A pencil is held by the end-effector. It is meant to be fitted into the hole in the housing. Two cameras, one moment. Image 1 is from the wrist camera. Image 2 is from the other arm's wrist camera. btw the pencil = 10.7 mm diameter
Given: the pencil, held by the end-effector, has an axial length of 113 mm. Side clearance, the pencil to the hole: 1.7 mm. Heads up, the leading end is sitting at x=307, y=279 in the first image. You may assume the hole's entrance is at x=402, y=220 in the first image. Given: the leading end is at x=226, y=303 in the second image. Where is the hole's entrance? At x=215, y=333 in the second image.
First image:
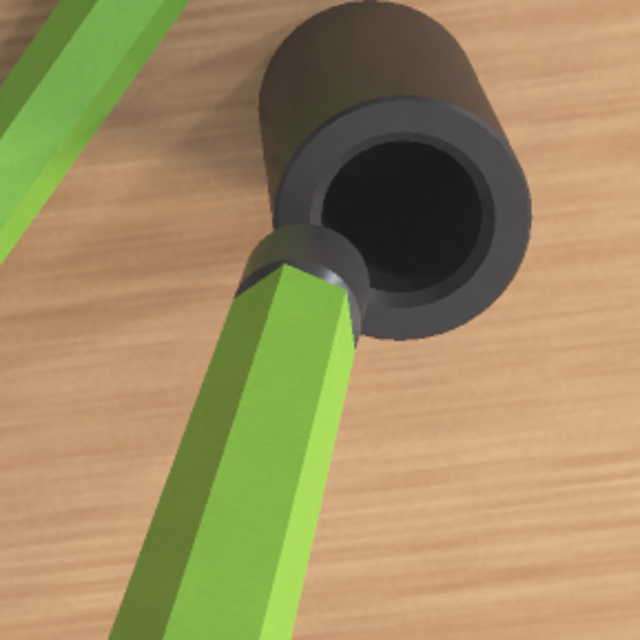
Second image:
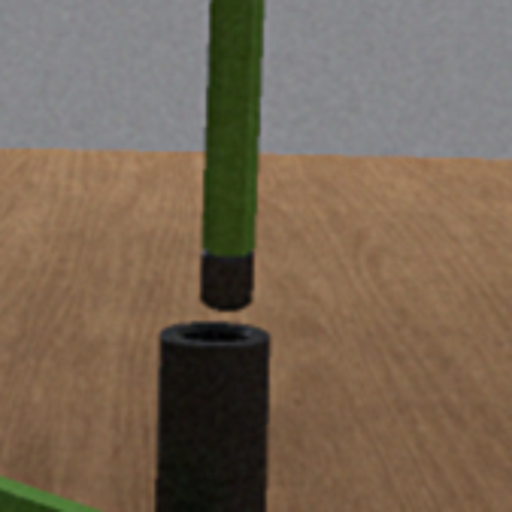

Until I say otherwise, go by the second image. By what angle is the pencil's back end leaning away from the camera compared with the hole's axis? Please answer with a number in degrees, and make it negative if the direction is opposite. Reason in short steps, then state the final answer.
If it were straight, the pencil would be seen about 78° from end-on
It's seen about 70° from end-on
Its back end leans 78 - 70 = 8° toward the camera, so its leading end points away from the camera
=> -8

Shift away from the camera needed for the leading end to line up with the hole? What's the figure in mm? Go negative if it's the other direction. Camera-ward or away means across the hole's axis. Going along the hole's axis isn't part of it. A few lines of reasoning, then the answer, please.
The second image: leading end at x=226, y=303, hole at x=215, y=333
The first image: leading end at x=307, y=279, hole at x=402, y=220
Let g be the gap along the axis, d the offset away from the second image's camera, and s the offset to the right in the second image
s ≈ 2.1 mm
In the second image it looks 5.6 mm out along the axis: 0.98 g + 0.22 d = 5.6
In the first image it looks -9.1 mm across the axis (right is positive): 0.98 d - 0.2 s = -9.1
Solving: g = 7.7 mm, d = -8.9 mm
=> +8.9

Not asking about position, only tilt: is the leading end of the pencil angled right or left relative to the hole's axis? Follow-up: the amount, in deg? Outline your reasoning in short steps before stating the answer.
Leading end at x=226, y=303
50 mm back along its center line: x=235, y=54
If it were straight, that would be at x=232, y=49
The difference has a component of 3.1 px right
At about 5.08 px/mm, that's 3.1 / 5.08 = 0.6 mm
Its back end leans asin(0.6 / 50) = 1° that way, so its leading end points left
=> Left, 1°

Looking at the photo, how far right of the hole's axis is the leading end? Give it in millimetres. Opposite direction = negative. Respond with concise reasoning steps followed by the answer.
Leading end at x=226, y=303, hole at x=215, y=333
Gap along the axis ≈ 7.7 mm
Pushed straight in, it lands at x=225, y=343
Its miss has a component of 10.3 px right
Scale that way ≈ 5.0 px/mm
Offset = 10.3 / 5.0 = 2.1 mm
=> +2.1
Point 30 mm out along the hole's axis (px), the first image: x=436, y=333
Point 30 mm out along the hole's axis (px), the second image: x=218, y=183
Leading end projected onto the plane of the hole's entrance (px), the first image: x=303, y=252

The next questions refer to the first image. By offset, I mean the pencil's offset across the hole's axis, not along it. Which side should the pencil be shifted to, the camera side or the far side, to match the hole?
The camera side, 0.9 mm.

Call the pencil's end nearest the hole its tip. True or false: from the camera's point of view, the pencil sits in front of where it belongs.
False
